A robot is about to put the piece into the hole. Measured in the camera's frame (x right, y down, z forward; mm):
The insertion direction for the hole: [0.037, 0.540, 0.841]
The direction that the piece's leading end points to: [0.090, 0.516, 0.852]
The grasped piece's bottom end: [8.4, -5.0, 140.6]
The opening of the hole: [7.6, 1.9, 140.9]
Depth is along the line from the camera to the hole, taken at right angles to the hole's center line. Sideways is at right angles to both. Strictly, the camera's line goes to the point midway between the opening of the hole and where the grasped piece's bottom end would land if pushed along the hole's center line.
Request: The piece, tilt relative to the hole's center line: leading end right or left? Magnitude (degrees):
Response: right, 3°
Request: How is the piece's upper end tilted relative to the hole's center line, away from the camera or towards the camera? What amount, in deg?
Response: towards, 2°
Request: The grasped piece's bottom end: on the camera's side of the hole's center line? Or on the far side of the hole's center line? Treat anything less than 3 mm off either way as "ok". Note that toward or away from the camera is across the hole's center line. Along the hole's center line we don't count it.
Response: far side
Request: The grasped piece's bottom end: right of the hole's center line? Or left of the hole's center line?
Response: right
